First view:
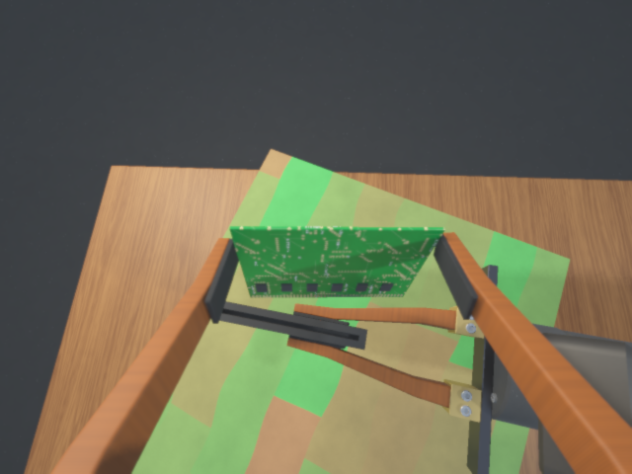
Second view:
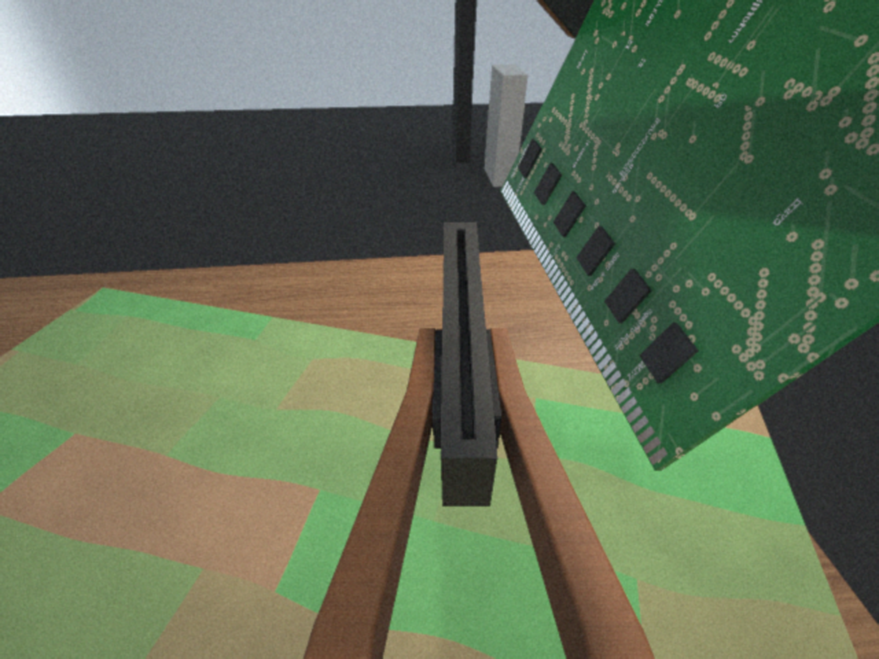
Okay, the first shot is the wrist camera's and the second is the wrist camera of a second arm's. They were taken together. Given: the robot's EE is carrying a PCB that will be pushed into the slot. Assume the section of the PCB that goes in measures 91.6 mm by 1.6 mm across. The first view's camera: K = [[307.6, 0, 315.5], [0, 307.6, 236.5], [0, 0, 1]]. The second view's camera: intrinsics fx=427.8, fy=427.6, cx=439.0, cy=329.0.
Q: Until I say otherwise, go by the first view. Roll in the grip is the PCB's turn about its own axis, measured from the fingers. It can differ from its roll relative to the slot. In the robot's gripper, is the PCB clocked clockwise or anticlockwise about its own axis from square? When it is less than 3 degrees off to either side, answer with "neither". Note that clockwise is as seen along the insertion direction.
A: neither

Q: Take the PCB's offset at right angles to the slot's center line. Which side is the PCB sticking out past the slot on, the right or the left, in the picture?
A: right

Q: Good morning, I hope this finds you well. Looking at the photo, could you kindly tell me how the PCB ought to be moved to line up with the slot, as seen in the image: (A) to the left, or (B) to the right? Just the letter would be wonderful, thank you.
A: A

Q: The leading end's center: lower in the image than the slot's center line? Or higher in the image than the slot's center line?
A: higher

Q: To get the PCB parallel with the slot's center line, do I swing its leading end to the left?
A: no

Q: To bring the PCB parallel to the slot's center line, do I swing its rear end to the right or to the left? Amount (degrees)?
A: 3 degrees left

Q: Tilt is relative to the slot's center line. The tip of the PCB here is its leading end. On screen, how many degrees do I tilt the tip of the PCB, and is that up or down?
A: 21°, up

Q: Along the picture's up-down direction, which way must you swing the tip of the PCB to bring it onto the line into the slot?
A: Upward

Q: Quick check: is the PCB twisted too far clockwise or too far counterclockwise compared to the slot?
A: counterclockwise

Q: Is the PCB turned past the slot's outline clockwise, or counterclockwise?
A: counterclockwise

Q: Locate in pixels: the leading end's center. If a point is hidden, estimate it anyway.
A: x=327, y=296

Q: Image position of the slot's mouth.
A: x=289, y=324

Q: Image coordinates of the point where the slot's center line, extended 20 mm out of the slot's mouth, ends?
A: x=286, y=325

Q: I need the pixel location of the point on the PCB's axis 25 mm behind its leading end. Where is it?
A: x=330, y=276

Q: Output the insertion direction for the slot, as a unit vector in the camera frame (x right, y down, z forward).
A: [0.00, 0.25, 0.97]

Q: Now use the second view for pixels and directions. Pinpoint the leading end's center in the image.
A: x=556, y=289

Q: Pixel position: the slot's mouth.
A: x=463, y=307

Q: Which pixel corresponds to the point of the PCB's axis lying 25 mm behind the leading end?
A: x=622, y=196

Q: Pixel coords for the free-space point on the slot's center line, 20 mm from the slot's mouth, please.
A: x=464, y=254

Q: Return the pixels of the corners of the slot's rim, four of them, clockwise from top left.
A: x=456, y=230, x=464, y=230, x=474, y=434, x=461, y=434

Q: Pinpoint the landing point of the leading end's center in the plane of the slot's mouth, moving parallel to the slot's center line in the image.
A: x=541, y=358

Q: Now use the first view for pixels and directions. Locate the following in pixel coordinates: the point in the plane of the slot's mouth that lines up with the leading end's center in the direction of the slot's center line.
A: x=326, y=298
